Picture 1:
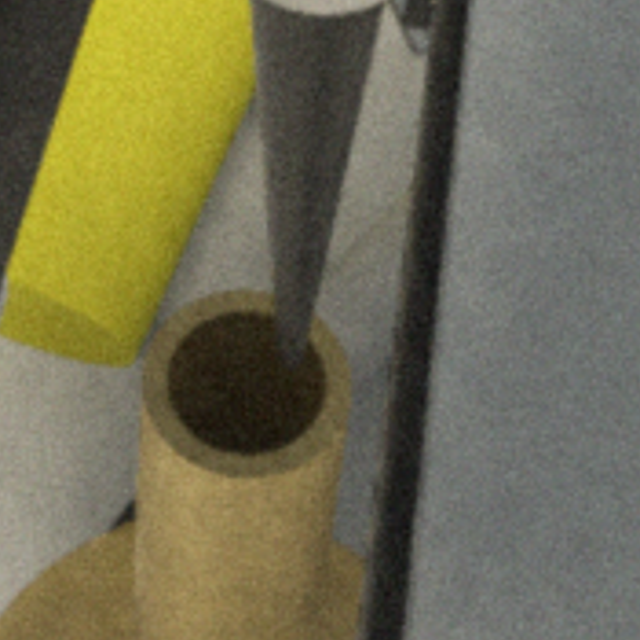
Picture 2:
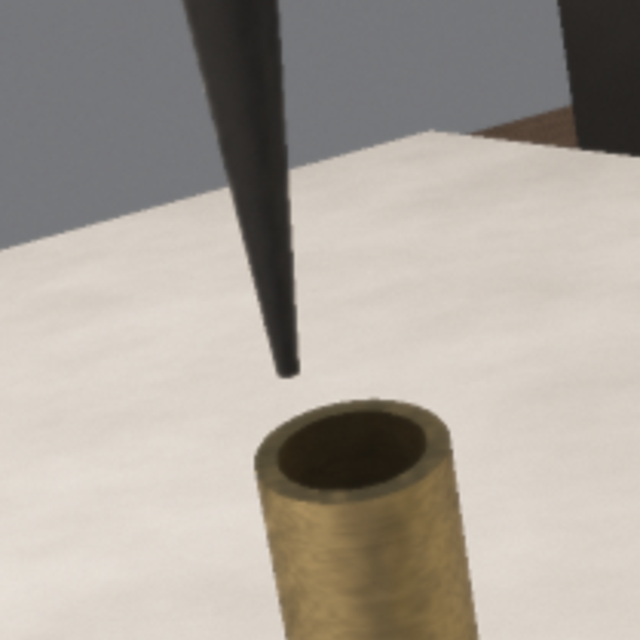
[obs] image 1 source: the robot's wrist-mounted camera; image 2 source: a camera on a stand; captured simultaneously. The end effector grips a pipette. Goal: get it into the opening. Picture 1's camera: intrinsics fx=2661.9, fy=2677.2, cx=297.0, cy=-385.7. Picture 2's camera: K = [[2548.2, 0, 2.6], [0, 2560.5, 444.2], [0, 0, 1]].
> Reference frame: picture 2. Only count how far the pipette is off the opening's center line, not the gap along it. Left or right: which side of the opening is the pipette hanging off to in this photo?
left
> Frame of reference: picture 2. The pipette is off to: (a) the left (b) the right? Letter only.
a
